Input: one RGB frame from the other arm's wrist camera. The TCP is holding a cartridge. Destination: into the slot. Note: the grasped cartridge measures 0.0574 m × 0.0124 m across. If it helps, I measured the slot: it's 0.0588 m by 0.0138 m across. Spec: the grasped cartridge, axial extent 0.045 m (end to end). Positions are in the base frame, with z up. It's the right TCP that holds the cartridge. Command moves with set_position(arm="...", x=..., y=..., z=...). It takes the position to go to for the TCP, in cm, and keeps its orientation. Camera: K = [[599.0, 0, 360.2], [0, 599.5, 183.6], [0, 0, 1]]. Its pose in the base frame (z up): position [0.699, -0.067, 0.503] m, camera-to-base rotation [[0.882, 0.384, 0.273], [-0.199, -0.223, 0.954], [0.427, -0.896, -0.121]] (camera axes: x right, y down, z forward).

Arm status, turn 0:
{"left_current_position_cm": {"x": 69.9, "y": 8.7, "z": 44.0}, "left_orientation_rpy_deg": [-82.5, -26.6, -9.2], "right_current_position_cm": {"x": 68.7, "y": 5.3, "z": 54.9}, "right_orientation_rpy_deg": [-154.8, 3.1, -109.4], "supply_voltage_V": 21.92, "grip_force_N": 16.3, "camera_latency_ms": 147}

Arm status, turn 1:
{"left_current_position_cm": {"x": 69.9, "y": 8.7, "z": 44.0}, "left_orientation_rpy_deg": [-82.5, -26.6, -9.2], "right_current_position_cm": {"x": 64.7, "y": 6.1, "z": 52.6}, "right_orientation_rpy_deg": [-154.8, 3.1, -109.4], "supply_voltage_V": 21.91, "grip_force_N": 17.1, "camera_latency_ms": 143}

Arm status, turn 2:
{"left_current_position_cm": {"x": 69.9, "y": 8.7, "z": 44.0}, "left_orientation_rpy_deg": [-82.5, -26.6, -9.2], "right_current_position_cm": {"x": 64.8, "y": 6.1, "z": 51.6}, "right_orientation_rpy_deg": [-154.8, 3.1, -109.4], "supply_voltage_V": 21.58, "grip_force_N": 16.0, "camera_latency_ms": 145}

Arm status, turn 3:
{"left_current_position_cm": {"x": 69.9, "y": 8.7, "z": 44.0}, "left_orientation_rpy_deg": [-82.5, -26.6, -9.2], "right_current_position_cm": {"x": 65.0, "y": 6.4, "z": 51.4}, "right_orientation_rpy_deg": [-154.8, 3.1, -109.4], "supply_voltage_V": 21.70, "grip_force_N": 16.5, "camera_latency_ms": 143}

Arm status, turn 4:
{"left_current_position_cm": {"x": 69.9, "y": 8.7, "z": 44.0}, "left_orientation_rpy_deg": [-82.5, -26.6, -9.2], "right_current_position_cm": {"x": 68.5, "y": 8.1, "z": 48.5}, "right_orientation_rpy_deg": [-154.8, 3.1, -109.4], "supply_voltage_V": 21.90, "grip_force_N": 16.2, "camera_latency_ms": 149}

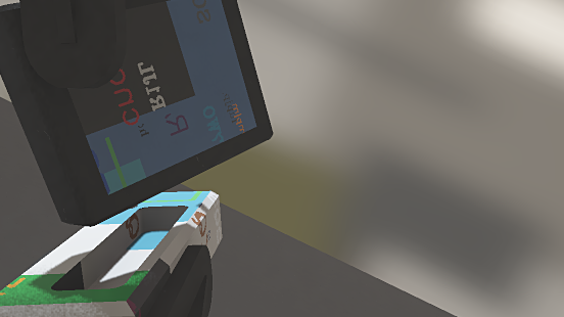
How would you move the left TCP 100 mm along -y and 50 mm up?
set_position(arm="left", x=69.9, y=-1.3, z=49.0)
